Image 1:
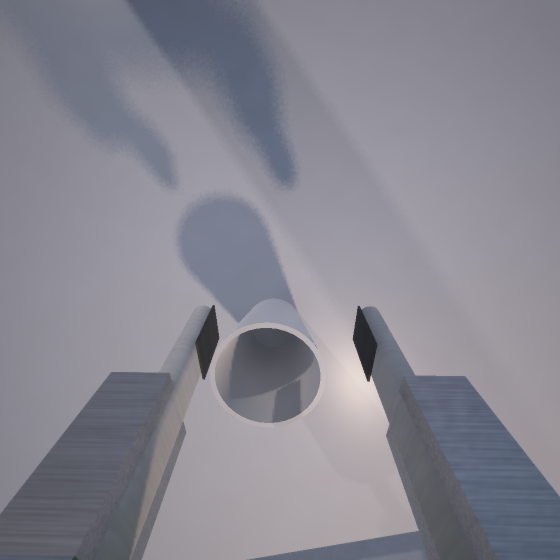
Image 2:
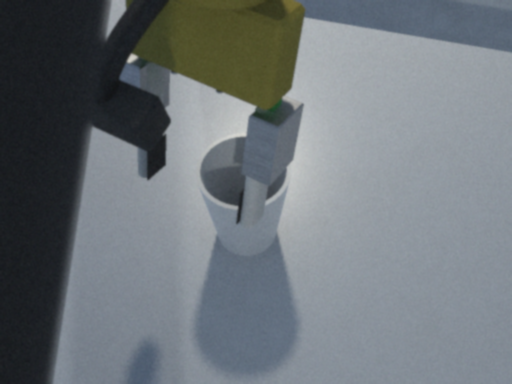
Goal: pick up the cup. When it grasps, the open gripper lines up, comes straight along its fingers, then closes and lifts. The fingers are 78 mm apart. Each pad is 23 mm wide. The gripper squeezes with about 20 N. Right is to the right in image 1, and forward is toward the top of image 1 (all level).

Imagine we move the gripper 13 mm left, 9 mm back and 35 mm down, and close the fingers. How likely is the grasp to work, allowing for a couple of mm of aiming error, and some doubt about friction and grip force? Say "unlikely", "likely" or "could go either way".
could go either way
